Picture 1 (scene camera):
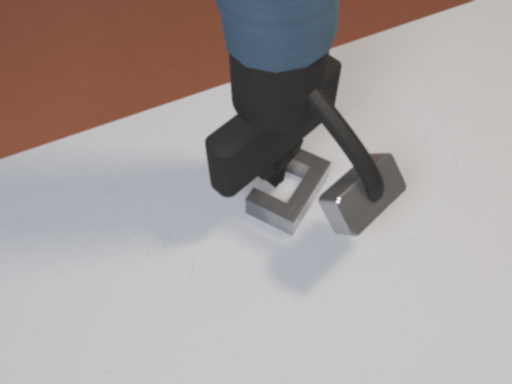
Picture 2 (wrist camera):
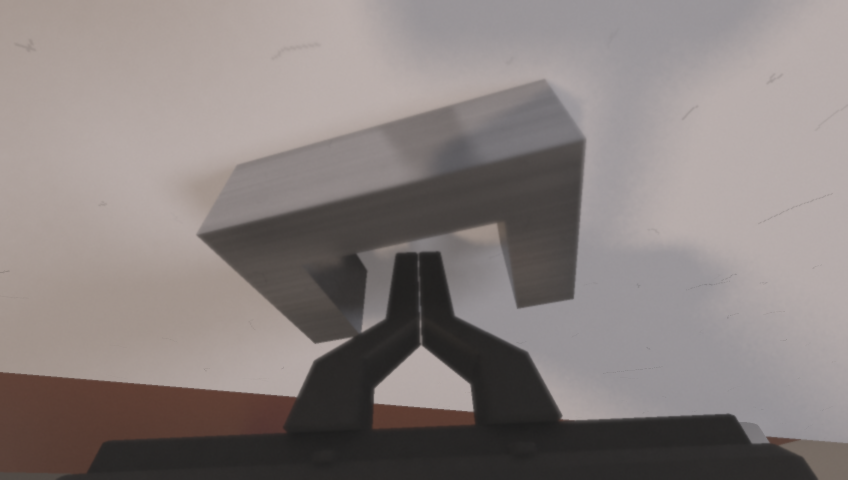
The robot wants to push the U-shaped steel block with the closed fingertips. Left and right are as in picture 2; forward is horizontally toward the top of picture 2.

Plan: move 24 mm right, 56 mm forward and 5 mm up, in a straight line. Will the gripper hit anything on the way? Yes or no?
Yes

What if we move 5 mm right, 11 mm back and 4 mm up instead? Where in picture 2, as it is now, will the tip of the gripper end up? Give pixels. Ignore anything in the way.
[434, 302]

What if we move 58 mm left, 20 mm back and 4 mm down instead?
[245, 303]

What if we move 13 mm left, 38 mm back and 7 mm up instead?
[383, 352]

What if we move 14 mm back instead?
[418, 296]

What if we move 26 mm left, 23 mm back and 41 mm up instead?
[323, 453]
